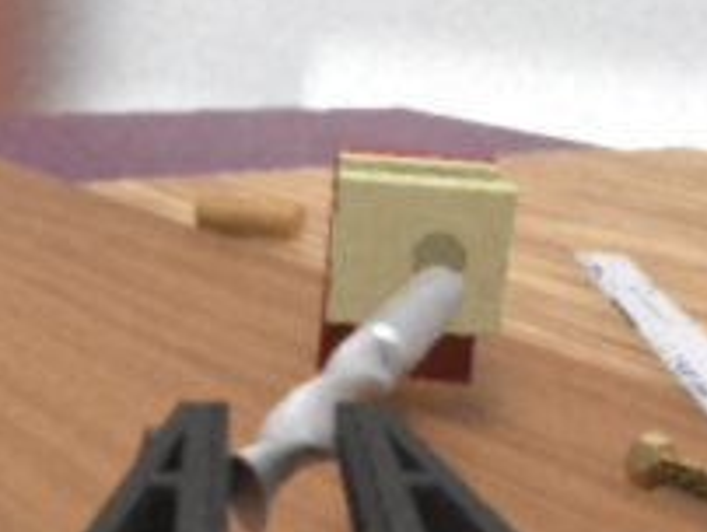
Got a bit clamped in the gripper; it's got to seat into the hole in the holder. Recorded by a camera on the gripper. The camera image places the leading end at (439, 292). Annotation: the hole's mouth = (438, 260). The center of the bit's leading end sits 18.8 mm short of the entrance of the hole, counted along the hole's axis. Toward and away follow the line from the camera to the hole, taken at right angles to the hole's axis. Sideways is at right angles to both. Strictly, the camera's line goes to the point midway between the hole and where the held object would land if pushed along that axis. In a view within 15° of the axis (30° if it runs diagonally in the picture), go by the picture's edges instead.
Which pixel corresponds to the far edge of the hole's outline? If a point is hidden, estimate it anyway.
(447, 285)
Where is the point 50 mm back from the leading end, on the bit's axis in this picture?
(359, 376)
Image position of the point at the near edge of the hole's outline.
(429, 236)
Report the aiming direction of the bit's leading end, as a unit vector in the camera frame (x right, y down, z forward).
[0.40, -0.23, 0.89]
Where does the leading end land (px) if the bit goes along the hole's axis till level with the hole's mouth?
(430, 266)
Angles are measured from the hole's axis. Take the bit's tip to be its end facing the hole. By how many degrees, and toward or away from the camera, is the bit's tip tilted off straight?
7.4 degrees, away from the camera.
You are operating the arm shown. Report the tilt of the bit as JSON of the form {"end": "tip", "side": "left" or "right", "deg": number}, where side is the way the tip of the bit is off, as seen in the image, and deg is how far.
{"end": "tip", "side": "right", "deg": 17.1}
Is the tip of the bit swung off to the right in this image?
Yes.
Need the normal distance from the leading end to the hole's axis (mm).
2.0 mm
